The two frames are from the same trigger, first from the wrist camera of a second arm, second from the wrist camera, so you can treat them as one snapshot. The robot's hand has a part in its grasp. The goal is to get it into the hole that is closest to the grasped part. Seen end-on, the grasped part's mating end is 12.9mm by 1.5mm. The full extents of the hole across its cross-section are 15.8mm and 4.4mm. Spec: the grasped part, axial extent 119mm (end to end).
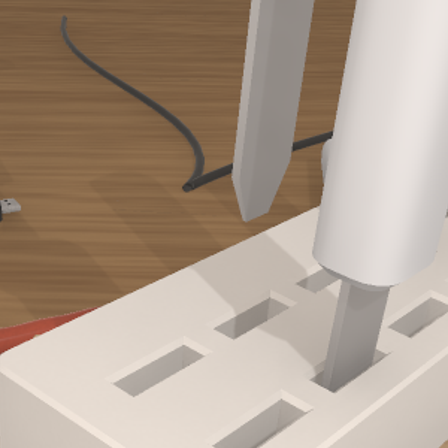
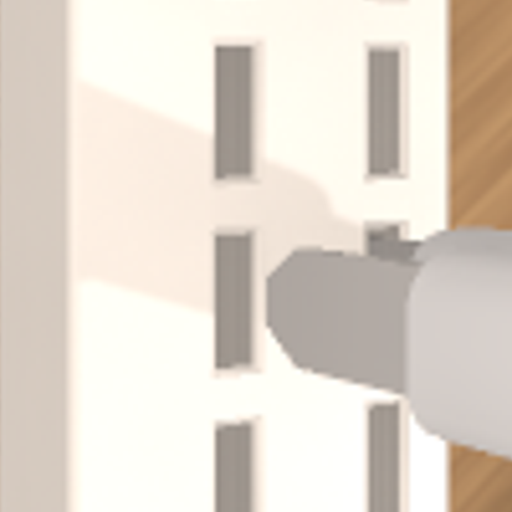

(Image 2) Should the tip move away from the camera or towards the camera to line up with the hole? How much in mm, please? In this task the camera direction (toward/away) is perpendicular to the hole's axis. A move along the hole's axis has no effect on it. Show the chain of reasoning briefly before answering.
Image 2: tip at [270, 301], hole at [237, 301]
Image 1: tip at [255, 216], hole at [252, 313]
Let g be the gap along the axis, d the offset away from image 2's camera, and s the offset downward in image 2
s ≈ -0.7 mm
In image 2 it looks 3.4 mm out along the axis: 0.41 g + 0.91 d = 3.4
In image 1 it looks 15.4 mm out along the axis: 0.86 g - 0.39 d - 0.33 s = 15.4
Solving: g = 16.1 mm, d = -3.5 mm
So: Away, 3.5 mm

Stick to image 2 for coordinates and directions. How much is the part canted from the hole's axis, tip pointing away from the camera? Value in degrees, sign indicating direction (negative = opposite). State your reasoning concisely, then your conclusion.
If it were straight, the part would be seen about 25° from end-on
It's seen about 25° from end-on
Its rear end leans 25 - 25 = 0°
So: 0

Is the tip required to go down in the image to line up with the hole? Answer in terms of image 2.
Yes
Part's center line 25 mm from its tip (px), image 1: [276, 55]
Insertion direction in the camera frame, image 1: [-0.08, 0.81, 0.57]
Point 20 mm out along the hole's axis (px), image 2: [313, 317]
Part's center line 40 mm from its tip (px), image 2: [456, 337]
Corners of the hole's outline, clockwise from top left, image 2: [219, 236], [255, 234], [255, 366], [219, 370]
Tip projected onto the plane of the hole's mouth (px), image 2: [210, 290]
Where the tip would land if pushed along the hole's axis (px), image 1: [244, 302]
